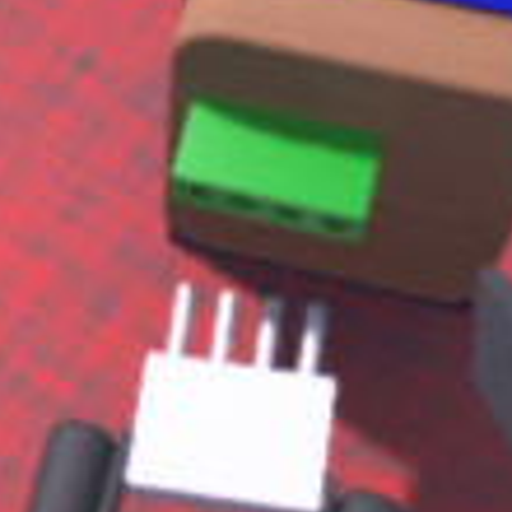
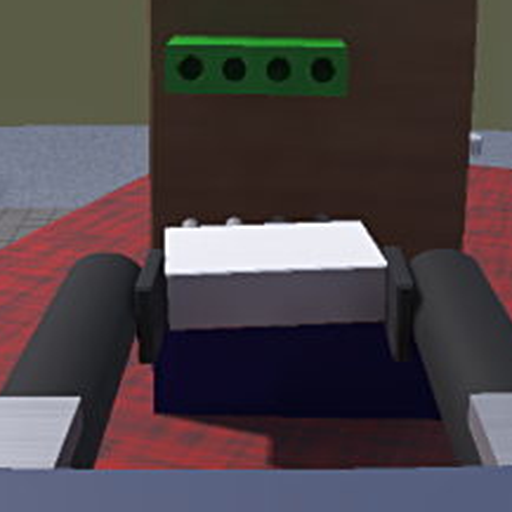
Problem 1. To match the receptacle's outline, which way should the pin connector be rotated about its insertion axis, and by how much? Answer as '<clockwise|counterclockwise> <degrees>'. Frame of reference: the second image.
clockwise 2

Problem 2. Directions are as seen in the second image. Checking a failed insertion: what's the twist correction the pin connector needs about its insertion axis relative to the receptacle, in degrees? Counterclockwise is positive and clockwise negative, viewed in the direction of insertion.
-2°

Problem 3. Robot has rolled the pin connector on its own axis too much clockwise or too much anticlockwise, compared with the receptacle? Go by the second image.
anticlockwise

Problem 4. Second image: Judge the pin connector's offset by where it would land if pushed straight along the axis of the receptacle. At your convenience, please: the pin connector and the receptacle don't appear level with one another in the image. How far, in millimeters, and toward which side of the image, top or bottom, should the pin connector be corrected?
Toward the top, 28.3 mm

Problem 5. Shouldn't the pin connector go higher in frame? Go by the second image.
Yes

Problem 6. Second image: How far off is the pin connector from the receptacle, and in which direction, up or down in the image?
28.3 mm down

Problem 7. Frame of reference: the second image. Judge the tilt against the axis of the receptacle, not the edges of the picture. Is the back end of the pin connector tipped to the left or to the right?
right

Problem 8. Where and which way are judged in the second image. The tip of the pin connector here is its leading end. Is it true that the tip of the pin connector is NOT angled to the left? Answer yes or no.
no
